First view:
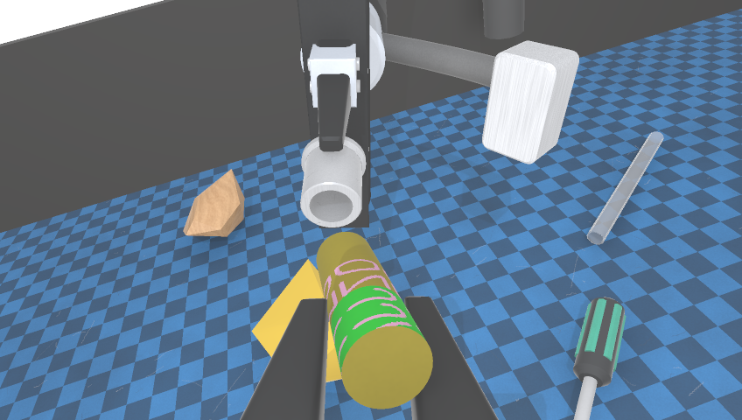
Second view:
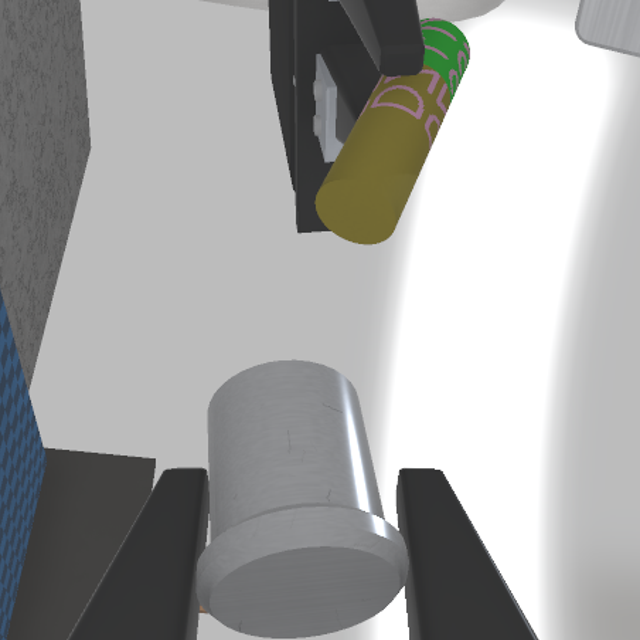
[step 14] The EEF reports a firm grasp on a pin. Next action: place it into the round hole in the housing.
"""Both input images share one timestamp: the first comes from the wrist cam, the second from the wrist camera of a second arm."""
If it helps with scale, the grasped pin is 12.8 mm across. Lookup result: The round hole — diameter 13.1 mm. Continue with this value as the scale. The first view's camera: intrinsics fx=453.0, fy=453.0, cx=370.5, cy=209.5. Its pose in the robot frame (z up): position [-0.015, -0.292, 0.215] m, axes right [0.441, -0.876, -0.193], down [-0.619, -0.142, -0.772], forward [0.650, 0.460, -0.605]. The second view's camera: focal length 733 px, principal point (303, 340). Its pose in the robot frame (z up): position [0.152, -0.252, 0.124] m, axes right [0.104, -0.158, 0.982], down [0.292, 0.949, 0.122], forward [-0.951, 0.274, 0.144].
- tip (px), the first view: (344, 258)
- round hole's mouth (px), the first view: (331, 206)
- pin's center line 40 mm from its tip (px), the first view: (382, 355)
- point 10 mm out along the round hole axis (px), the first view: (329, 230)
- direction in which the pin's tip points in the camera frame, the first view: [-0.19, -0.25, 0.95]
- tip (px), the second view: (355, 213)
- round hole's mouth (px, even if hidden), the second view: (283, 410)
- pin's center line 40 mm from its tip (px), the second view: (430, 62)
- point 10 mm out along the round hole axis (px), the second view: (276, 352)
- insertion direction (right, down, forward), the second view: [0.11, 0.70, -0.71]
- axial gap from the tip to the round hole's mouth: 32.5 mm
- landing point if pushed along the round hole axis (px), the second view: (399, 371)
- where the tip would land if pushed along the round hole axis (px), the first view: (346, 170)
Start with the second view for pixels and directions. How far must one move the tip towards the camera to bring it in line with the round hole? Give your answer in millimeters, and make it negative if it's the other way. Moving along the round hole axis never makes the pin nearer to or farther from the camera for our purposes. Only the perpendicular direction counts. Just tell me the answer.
-2.9
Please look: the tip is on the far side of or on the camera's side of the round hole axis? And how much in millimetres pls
camera's side, 2.9 mm
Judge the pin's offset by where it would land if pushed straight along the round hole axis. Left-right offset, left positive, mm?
-14.5 mm
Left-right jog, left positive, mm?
14.5 mm
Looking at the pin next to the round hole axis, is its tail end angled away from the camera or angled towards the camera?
towards
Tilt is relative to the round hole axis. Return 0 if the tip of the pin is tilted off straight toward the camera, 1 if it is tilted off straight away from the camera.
1
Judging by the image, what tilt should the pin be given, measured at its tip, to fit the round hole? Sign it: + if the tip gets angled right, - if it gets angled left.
30°
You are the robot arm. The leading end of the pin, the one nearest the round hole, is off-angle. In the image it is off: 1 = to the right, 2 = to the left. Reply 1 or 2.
2
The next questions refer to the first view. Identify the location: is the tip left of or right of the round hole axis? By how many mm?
right, 4.1 mm
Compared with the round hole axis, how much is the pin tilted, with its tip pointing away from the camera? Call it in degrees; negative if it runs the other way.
29
